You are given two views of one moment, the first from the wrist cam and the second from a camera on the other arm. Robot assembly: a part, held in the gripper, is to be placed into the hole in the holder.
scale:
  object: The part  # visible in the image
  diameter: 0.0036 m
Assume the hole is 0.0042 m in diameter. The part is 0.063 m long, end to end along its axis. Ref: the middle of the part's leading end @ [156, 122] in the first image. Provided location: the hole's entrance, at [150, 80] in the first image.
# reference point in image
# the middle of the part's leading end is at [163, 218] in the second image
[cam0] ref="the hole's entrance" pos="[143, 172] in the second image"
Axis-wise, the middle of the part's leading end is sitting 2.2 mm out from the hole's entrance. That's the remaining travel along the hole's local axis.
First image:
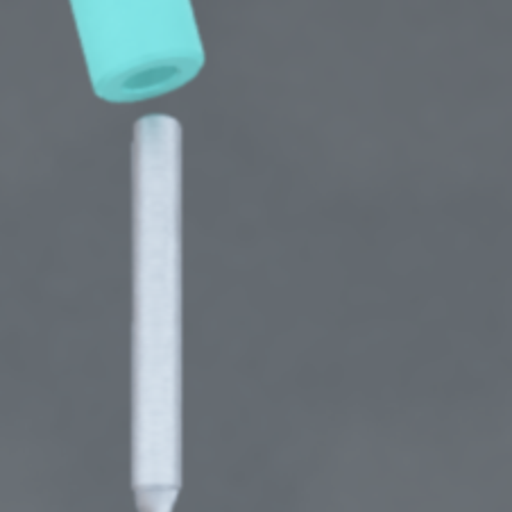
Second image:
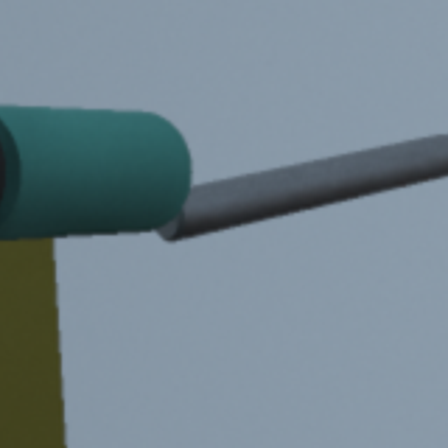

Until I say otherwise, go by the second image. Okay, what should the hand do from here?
Swing the part's tail end 9° toward the bottom of the picture and 15° further from the camera, pivoting on its leading end. Shift the part 3.2 mm toward the top of the picture. Then guide it straight in.
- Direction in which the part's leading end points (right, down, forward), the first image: [0.01, -0.98, 0.17]
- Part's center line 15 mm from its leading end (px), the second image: [324, 182]
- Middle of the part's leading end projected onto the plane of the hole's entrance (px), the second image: [143, 218]
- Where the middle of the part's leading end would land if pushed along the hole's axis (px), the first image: [149, 95]
